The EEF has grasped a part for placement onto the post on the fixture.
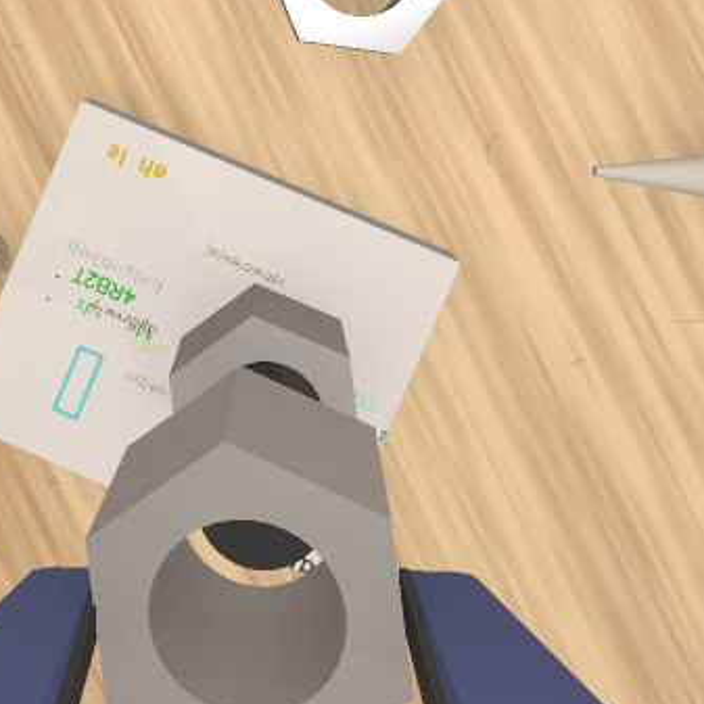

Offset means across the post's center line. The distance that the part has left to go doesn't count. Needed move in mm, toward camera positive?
-6.1 mm
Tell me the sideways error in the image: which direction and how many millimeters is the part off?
Left, 0.6 mm
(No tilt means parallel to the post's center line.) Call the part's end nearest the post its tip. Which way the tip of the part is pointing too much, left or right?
It points too much to the right.
